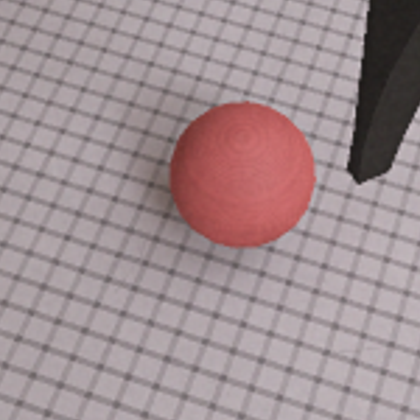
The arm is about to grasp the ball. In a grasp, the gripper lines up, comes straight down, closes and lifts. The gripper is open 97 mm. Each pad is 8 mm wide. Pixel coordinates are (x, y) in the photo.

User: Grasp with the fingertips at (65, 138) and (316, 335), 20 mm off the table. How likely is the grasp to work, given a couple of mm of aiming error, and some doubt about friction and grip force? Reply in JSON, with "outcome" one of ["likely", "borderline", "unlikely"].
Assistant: {"outcome": "unlikely"}
